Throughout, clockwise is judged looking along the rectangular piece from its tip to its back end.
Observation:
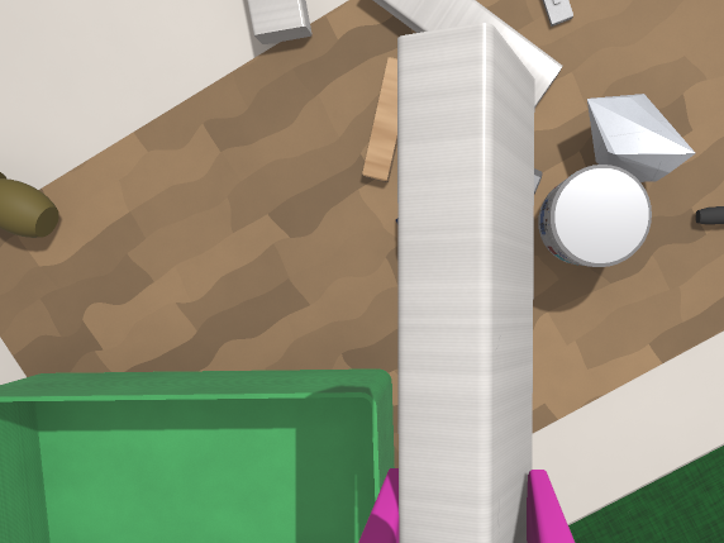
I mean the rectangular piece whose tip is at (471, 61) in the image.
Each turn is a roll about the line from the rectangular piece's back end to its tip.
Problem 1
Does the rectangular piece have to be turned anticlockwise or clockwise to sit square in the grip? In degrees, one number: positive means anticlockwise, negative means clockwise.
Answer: 20

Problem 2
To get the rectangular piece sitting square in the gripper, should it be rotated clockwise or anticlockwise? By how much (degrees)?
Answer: Anticlockwise, 20 deg
